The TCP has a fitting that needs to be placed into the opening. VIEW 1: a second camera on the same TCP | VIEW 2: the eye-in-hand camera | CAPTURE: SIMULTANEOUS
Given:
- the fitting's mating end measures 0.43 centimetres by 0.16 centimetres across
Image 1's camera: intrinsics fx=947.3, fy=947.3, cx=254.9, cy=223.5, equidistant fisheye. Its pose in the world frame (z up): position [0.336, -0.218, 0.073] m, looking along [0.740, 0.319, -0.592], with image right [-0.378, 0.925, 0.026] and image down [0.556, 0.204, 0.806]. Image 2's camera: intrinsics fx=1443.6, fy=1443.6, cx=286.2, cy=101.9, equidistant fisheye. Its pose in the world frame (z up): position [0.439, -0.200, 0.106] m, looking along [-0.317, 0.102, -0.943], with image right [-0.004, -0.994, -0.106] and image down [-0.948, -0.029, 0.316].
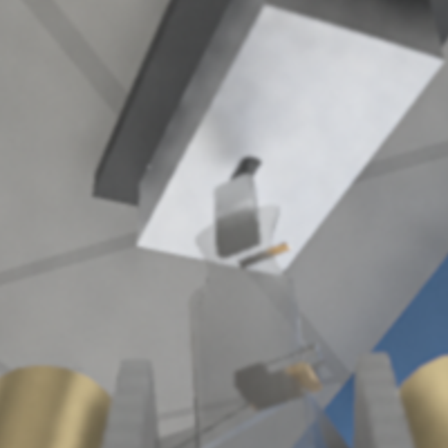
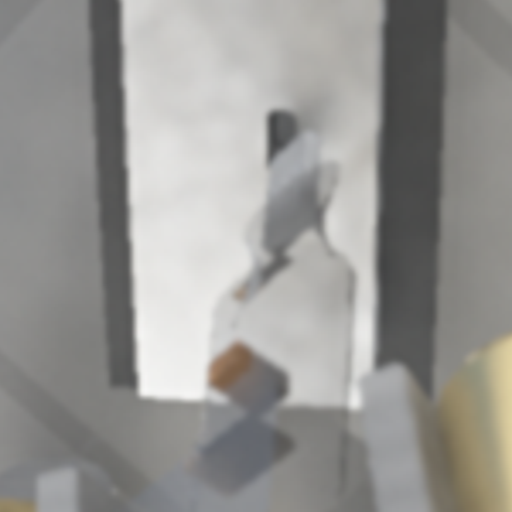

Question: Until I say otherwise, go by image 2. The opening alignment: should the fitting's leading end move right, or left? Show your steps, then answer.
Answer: Tip at [295, 152], opening at [281, 142]
Gap along the axis ≈ 2.1 mm
Pushed straight in, it lands at [298, 142]
Its miss has a component of 16.7 px right
Scale that way ≈ 14.41 px/mm
Offset = 16.7 / 14.41 = 1.2 mm
Final answer: left
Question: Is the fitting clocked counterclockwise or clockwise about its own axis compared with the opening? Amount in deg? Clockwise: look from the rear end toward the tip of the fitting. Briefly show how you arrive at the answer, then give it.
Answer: Across its tip, its midline runs from [287, 145] to [304, 159]
Matched to the opening, that would run from [284, 152] to [307, 152]
So it's rolled about 43° clockwise
Final answer: clockwise, 43°
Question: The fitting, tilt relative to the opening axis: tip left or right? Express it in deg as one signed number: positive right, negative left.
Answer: -6
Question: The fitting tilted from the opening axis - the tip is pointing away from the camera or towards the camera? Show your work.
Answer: If it were straight, the fitting would be seen about 21° from end-on
It's seen about 33° from end-on
Its rear end leans 33 - 21 = 12° away from the camera, so its tip points towards the camera
Final answer: towards
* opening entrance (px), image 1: [245, 171]
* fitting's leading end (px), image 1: [234, 185]
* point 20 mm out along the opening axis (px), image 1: [249, 346]
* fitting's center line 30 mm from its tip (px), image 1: [251, 429]
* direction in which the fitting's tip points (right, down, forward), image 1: [-0.06, -0.65, 0.76]
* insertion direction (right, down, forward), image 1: [-0.03, -0.81, 0.59]
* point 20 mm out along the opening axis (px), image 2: [242, 262]
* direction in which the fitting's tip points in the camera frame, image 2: [0.05, -0.52, 0.85]
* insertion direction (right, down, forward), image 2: [0.11, -0.32, 0.94]
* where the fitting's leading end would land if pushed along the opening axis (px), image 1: [233, 169]
